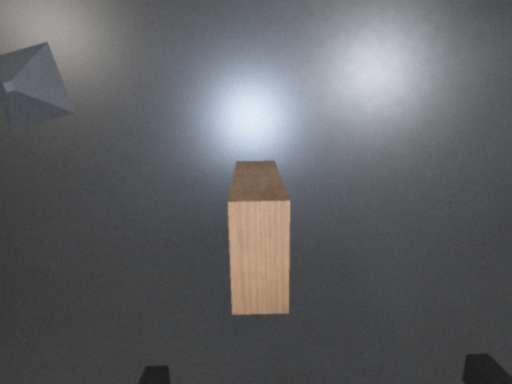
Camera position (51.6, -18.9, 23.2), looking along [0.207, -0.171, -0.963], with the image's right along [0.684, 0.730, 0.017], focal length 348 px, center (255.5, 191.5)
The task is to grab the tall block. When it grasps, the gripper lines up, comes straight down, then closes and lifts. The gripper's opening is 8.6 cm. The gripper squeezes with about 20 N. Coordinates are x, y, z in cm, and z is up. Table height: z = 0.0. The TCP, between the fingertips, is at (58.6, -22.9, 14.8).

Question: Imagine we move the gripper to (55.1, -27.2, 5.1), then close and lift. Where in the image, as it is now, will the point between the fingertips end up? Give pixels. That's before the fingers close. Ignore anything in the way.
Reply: (185, 247)

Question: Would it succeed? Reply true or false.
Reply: false

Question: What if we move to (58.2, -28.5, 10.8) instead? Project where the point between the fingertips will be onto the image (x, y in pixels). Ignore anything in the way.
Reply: (193, 371)
